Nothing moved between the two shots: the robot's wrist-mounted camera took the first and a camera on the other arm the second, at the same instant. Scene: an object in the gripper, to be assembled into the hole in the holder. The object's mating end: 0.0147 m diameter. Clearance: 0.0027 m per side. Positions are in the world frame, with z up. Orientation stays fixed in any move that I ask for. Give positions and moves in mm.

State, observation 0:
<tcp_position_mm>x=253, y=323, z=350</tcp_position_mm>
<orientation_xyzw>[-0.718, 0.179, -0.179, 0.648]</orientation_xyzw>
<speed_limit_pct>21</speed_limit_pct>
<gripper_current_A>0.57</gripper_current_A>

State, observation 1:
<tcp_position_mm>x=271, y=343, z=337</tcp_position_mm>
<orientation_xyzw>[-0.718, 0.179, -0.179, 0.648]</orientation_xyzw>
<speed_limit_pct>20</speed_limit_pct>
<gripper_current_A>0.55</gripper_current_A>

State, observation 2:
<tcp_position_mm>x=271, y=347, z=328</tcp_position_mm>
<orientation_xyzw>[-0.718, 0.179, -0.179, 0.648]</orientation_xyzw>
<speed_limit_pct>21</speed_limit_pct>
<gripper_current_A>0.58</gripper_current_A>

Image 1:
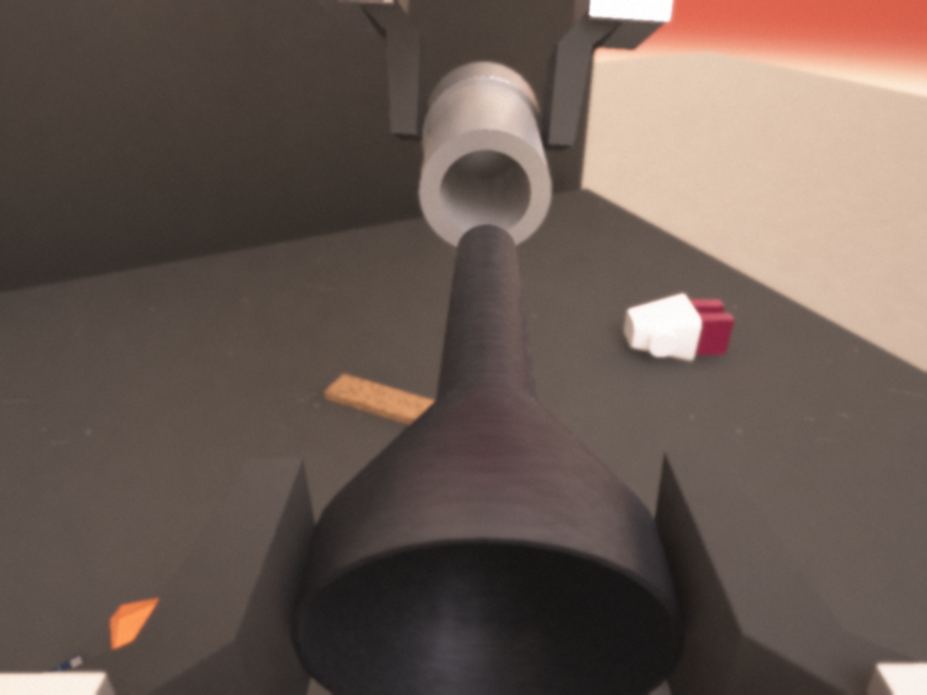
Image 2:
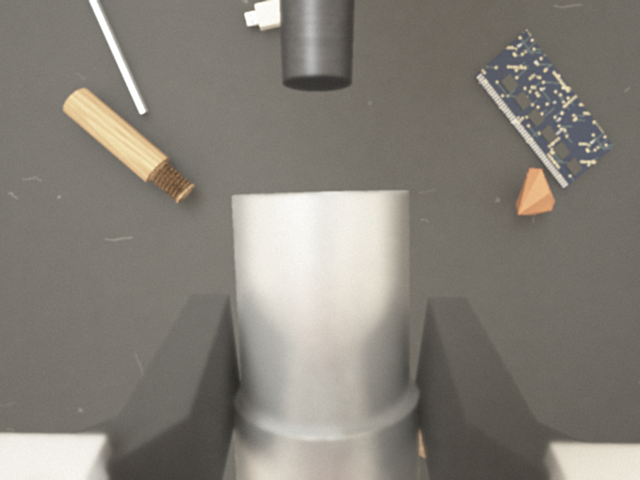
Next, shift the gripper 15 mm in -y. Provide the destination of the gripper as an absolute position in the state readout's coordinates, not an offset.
x=271, y=332, z=328
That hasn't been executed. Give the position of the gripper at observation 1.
x=271, y=343, z=337
